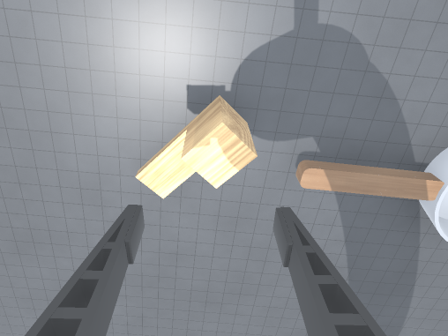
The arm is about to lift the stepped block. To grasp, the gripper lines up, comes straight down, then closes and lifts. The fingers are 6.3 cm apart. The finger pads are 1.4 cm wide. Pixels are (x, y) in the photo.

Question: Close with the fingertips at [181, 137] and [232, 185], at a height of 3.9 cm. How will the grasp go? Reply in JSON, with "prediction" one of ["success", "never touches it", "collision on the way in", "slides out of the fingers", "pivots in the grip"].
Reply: {"prediction": "success"}
